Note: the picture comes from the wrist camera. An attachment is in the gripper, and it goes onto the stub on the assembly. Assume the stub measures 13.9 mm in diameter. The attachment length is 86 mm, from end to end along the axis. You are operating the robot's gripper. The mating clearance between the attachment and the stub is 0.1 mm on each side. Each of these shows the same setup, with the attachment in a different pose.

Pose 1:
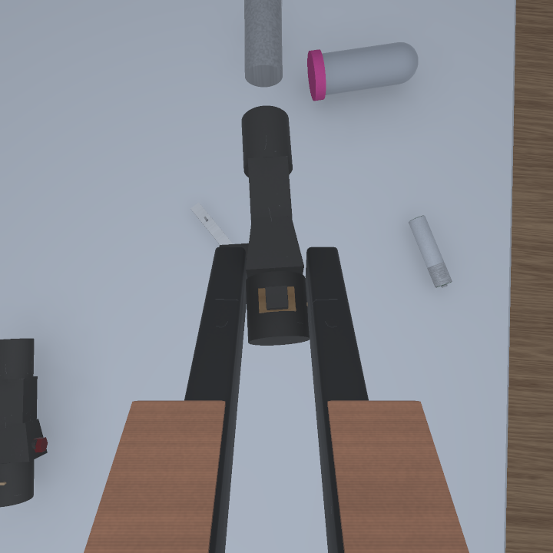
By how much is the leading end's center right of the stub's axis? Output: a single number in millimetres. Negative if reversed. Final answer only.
0.3
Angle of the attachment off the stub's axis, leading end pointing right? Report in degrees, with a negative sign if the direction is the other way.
-2
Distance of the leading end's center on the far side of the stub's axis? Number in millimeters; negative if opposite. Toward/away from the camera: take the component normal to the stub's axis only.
12.2
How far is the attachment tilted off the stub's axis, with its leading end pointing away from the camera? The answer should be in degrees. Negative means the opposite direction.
8
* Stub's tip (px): (263, 76)

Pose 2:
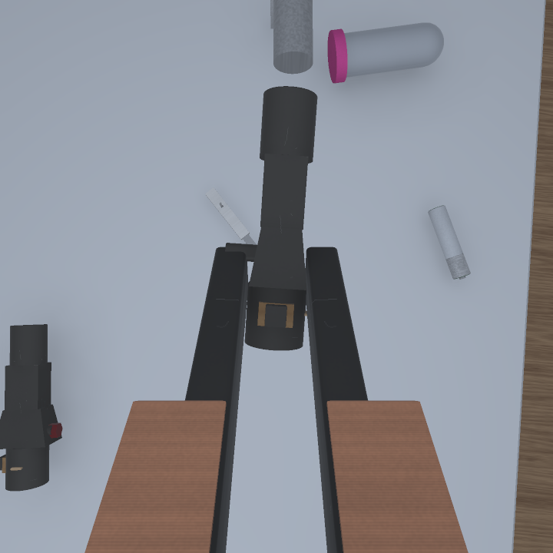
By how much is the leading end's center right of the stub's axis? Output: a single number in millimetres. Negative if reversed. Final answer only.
-0.9
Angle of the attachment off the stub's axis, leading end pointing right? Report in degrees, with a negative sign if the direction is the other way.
4
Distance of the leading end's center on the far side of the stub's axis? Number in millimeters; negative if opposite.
-2.3
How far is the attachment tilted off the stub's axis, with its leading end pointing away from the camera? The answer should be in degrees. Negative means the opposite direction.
-10
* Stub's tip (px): (293, 63)

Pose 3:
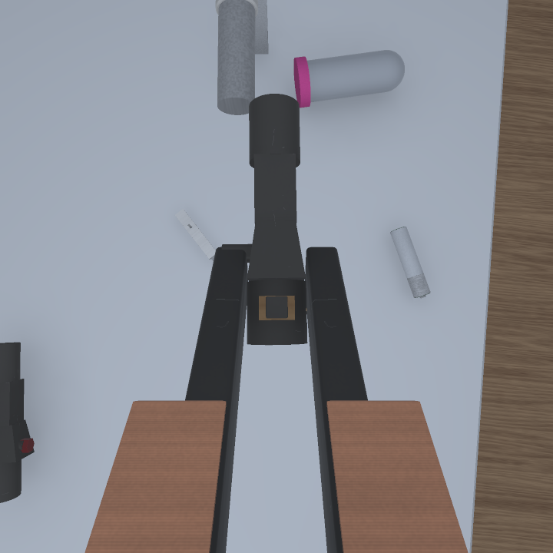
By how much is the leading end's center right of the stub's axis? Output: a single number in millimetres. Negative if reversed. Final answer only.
14.0
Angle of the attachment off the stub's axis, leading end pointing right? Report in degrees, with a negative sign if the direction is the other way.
-1
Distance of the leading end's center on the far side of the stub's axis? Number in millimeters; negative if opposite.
-1.8
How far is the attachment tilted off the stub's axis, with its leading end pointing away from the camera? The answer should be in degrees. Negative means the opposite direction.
1
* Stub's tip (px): (236, 106)

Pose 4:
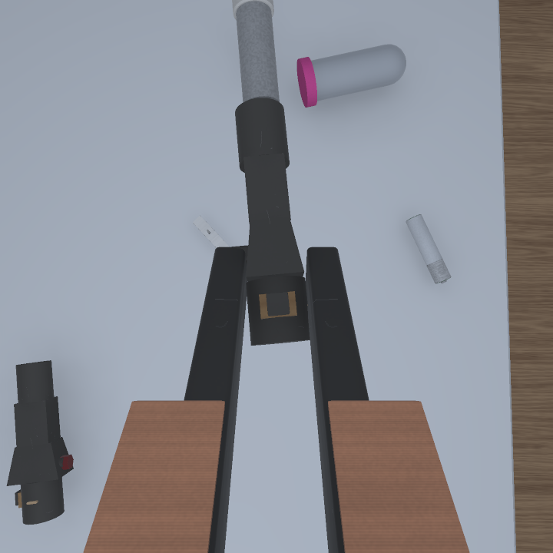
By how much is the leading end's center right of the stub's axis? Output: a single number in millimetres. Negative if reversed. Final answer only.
-0.9
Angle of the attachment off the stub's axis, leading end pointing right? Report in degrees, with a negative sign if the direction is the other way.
-1
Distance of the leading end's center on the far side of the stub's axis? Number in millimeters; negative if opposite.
-1.5
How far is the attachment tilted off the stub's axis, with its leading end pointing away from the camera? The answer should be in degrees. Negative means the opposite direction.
3
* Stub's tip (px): (261, 105)

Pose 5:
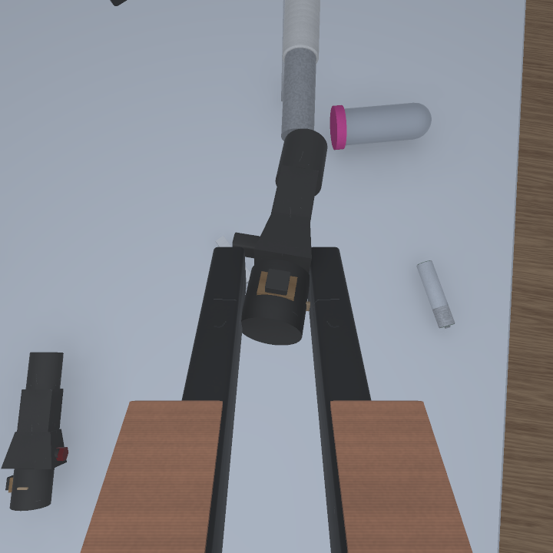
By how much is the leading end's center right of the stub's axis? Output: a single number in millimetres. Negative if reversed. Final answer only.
3.5
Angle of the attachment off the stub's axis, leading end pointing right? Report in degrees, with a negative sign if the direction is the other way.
6
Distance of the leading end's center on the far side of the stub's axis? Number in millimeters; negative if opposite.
0.2
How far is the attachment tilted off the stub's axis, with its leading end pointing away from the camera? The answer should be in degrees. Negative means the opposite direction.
19
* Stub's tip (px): (297, 137)

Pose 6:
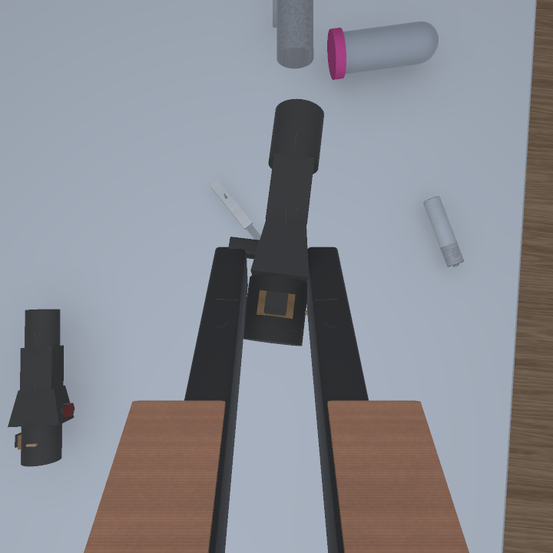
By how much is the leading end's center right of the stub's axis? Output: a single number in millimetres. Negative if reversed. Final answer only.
1.6
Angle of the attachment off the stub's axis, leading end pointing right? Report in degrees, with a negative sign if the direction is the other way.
7
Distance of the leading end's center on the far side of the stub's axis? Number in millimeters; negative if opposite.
1.9
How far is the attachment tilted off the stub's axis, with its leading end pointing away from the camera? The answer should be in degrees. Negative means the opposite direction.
5
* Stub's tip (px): (295, 58)

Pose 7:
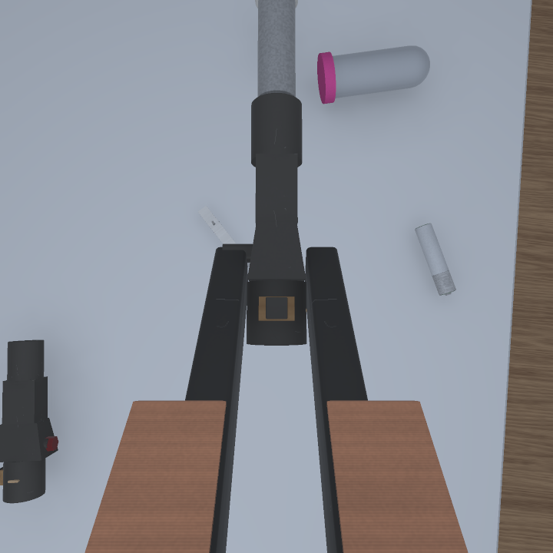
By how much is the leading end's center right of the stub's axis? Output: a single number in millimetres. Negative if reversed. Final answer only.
0.0
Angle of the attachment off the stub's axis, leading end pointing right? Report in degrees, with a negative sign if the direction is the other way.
0
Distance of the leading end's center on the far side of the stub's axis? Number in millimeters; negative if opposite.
0.0
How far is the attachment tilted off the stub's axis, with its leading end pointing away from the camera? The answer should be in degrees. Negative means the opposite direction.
0
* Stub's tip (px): (276, 99)

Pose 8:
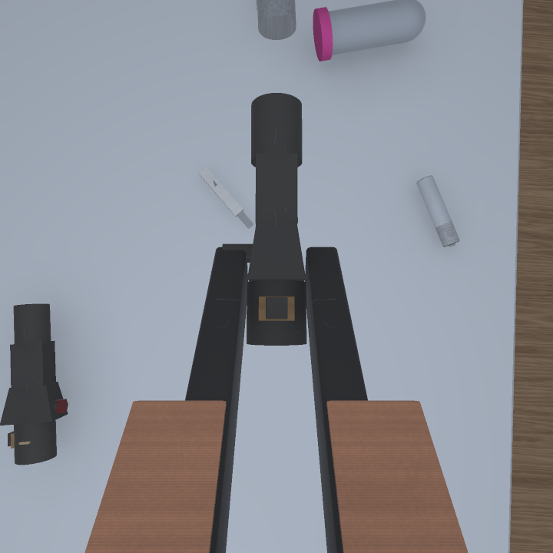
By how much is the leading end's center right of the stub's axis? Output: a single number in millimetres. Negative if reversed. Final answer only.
-1.3
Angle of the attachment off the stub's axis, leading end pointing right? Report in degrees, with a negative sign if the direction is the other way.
2
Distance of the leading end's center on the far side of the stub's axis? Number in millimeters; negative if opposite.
2.5
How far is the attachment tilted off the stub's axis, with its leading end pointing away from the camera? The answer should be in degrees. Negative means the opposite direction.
0
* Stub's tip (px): (277, 28)
